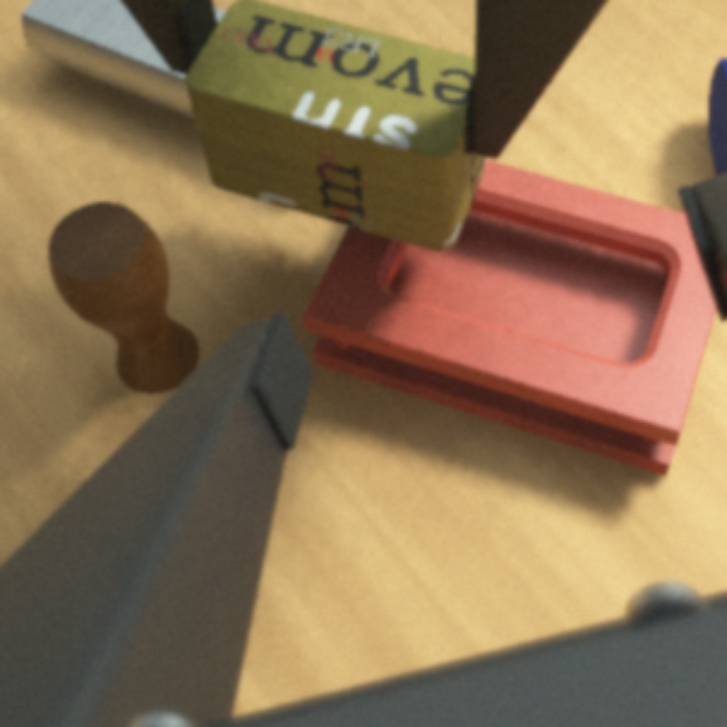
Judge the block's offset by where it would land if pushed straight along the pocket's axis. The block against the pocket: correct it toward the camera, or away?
toward the camera

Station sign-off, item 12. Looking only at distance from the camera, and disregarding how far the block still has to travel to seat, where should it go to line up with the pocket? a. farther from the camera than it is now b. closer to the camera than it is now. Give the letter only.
b

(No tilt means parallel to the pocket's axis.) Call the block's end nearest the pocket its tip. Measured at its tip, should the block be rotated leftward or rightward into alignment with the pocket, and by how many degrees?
Rightward, 3°

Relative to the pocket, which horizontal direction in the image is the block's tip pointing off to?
Left

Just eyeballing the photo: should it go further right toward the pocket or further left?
It should go further right.

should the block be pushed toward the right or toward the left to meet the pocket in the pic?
toward the right

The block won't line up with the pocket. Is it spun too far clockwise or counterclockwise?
It's spun 2° too far counterclockwise.

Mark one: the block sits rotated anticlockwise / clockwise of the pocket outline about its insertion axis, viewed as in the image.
anticlockwise
